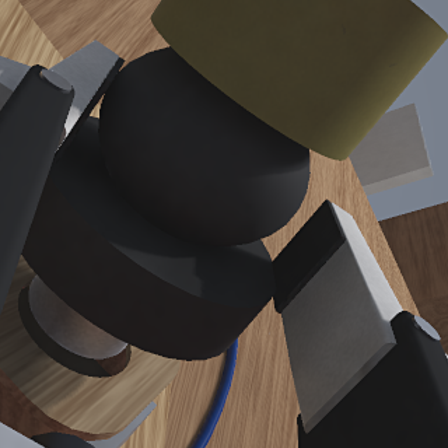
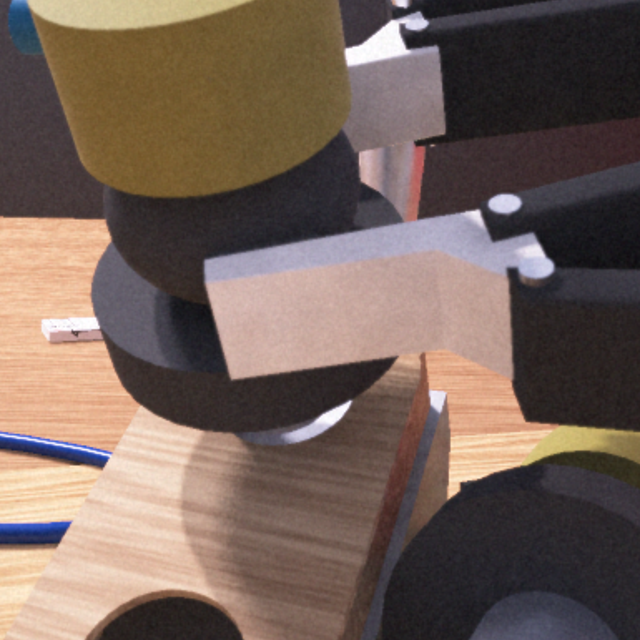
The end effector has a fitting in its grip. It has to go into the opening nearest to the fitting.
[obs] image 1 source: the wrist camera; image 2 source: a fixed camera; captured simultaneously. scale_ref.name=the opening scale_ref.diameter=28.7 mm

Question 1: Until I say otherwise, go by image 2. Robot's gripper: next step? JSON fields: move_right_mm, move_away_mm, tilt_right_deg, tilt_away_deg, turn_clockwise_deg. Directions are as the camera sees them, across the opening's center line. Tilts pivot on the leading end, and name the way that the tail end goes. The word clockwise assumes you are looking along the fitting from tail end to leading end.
{"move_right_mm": 0.9, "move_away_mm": 0.8, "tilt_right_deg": 0, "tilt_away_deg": 0, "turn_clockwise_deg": 0}
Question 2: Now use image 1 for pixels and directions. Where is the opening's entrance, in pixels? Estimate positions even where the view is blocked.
[76, 323]
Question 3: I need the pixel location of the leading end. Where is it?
[77, 315]
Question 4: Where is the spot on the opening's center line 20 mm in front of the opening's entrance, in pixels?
[125, 258]
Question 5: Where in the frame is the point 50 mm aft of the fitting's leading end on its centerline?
[208, 139]
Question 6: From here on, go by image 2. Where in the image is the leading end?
[278, 388]
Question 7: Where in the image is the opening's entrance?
[283, 389]
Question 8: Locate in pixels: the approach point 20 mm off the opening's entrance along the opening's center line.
[266, 315]
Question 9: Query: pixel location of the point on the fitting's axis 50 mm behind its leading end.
[230, 184]
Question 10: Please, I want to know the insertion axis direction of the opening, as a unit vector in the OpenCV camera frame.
[0.17, 0.81, 0.56]
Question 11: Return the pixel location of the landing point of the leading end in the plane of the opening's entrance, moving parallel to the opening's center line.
[280, 393]
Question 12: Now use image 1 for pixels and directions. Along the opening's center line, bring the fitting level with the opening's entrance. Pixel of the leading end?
[74, 319]
